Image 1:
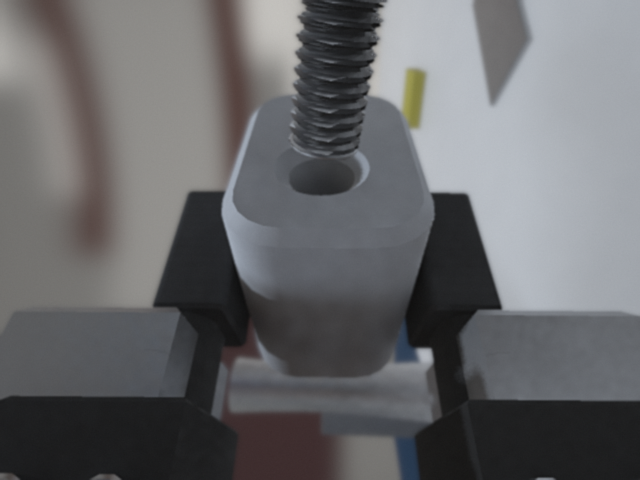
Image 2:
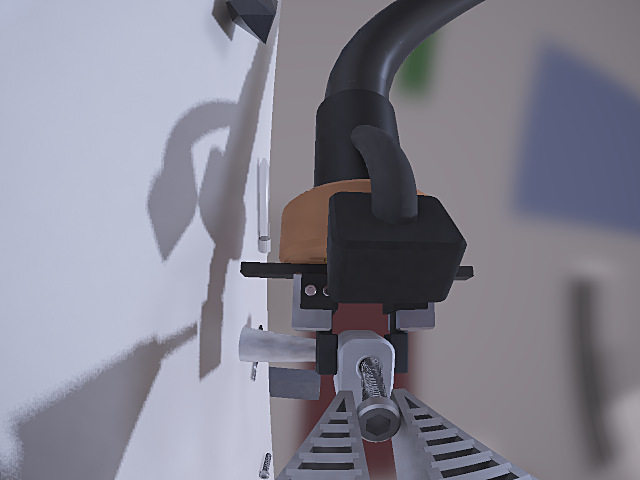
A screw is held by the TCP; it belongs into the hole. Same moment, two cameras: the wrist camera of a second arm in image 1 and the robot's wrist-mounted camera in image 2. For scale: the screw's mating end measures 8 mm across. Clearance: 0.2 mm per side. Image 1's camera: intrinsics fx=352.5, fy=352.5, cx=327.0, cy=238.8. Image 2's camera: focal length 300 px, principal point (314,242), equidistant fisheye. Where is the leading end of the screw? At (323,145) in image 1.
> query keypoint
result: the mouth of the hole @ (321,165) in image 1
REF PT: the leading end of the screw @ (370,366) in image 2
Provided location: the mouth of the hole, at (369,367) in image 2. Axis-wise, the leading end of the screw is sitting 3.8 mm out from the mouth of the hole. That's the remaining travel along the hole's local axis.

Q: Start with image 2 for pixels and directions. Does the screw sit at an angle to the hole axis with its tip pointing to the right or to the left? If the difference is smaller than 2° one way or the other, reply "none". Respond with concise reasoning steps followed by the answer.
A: Tip at (370,366)
30 mm back along its center line: (374,396)
If it were straight, that would be at (386,387)
The difference has a component of 11.7 px to the left
At about 3.07 px/mm, that's 11.7 / 3.07 = 3.8 mm
Its back end leans asin(3.8 / 30) = 7° that way, so its tip points to the right
Answer: Right

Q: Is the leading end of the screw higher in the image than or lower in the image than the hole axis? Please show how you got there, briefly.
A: Tip at (370,366), hole at (369,367)
Gap along the axis ≈ 3.8 mm
Pushed straight in, it lands at (368,364)
Its miss has a component of 3.7 px toward the top of the picture
Scale that way ≈ 2.22 px/mm
Offset = 3.7 / 2.22 = 1.7 mm
Answer: Higher

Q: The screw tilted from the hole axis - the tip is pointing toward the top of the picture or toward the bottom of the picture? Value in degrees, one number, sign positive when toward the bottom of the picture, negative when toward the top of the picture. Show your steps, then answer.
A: Tip at (370,366)
30 mm back along its center line: (374,396)
If it were straight, that would be at (386,387)
The difference has a component of 7.8 px toward the bottom of the picture
At about 2.86 px/mm, that's 7.8 / 2.86 = 2.7 mm
Its back end leans asin(2.7 / 30) = 5° that way, so its tip points toward the top of the picture
Answer: -5
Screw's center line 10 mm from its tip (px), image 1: (336,46)
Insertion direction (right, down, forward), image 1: [0.00, 0.70, 0.71]
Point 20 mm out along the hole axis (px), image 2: (378,380)
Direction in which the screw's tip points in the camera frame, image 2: [0.13, 0.07, 0.99]
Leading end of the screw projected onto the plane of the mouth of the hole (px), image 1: (323,173)

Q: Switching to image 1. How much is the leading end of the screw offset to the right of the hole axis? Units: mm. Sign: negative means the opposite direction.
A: 0.3

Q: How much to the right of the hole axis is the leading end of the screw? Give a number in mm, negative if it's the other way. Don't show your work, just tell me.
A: 0.3
